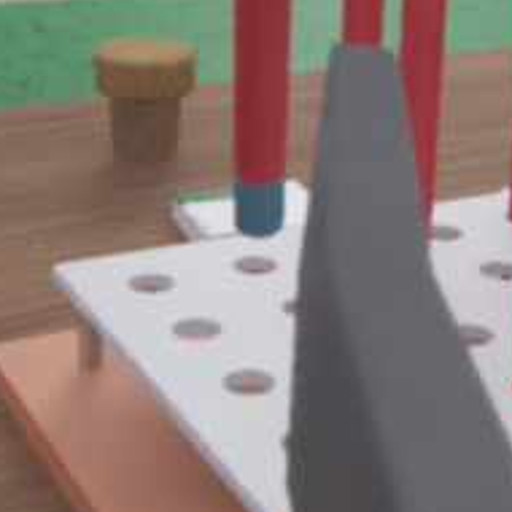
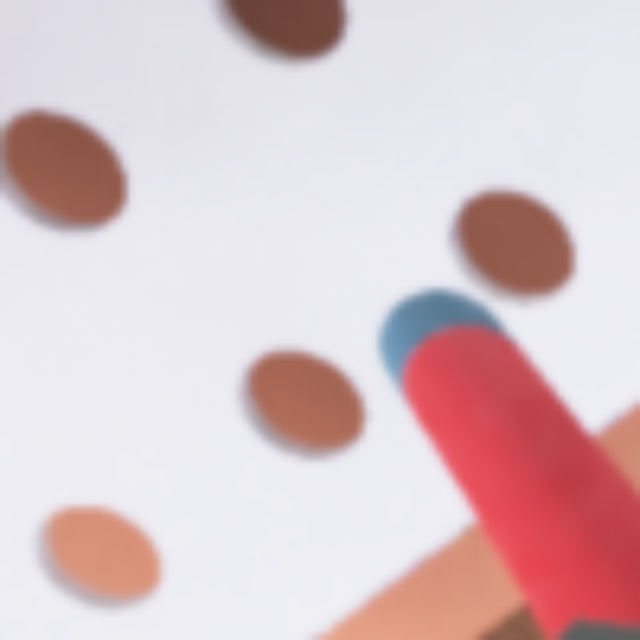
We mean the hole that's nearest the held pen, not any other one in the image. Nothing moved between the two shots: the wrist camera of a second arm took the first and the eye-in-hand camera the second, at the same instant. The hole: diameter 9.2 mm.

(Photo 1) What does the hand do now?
Tilt the held pen's rear end 22° away from the camera, pivoting on its leading end. Move the held pen 1.0 mm left and 1.8 mm away from the camera. Then slide it straight in.
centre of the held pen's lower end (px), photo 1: [258, 225]
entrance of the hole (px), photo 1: [249, 382]
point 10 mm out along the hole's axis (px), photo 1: [250, 328]
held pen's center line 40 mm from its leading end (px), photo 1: [262, 19]
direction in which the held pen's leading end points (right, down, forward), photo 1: [-0.07, 0.74, 0.67]
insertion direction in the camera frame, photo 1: [-0.05, 0.94, 0.35]
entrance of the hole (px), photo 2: [512, 247]
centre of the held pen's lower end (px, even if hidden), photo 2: [443, 346]
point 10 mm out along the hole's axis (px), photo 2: [484, 284]
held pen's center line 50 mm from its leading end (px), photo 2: [593, 558]
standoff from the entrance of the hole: 29.0 mm
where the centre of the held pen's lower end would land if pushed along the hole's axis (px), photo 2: [531, 231]
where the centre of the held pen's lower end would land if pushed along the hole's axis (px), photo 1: [255, 387]

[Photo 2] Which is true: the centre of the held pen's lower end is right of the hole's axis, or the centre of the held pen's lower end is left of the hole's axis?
right

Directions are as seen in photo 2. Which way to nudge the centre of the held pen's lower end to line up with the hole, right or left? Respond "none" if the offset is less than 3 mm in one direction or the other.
none
